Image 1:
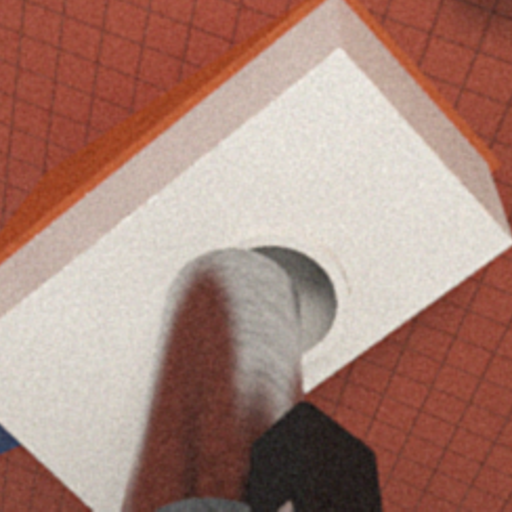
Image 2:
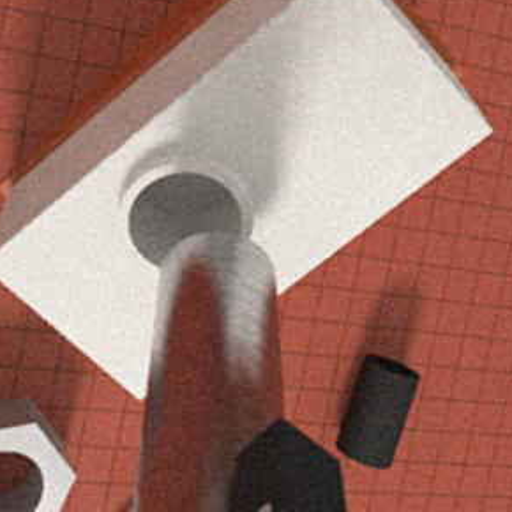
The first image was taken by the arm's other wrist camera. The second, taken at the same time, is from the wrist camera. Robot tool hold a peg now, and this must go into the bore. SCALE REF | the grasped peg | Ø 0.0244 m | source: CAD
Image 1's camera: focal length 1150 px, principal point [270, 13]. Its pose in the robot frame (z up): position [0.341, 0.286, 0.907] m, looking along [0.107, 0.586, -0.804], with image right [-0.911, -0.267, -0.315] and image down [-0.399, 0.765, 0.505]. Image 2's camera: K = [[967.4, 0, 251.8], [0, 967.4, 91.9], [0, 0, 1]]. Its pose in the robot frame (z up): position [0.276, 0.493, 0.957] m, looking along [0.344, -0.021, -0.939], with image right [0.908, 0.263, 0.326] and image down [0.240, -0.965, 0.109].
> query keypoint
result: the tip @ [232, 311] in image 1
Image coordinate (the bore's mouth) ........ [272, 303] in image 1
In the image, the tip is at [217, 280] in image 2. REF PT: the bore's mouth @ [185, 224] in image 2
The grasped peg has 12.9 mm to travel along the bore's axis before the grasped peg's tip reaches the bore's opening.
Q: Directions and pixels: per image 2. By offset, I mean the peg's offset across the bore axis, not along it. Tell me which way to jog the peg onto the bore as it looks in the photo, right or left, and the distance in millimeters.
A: Left, 7 millimeters

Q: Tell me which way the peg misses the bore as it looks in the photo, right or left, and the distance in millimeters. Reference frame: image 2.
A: Right, 7 millimeters

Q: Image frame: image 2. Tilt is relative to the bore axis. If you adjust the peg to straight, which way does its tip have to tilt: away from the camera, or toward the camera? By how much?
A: Away from the camera, 5 degrees

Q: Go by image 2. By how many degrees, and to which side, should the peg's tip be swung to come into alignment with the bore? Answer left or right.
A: 2 degrees, left

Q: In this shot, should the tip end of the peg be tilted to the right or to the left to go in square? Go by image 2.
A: It should be tilted to the left.

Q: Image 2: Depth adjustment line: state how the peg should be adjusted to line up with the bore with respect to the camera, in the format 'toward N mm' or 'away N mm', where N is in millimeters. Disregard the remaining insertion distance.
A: toward 6 mm

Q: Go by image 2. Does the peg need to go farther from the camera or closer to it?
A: Closer to the camera, by 6 mm.

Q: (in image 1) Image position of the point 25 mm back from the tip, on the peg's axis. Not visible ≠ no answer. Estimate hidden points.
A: [225, 385]

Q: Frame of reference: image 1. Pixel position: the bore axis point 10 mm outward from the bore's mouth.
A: [270, 333]

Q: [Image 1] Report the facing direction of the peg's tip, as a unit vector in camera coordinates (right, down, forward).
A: [0.01, -0.21, 0.98]

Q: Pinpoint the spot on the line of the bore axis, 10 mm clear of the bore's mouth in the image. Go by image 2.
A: [184, 247]

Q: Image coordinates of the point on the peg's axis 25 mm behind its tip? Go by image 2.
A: [215, 364]

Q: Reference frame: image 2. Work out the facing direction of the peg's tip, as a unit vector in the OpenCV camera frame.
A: [-0.02, -0.45, 0.89]

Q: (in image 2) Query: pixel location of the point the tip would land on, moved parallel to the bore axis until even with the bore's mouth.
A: [216, 248]

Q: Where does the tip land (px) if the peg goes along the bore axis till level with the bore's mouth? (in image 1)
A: [236, 274]

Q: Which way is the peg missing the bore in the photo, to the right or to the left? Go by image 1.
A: It's missing it to the left.

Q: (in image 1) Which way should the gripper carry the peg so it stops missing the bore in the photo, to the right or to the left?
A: It should carry it to the right.
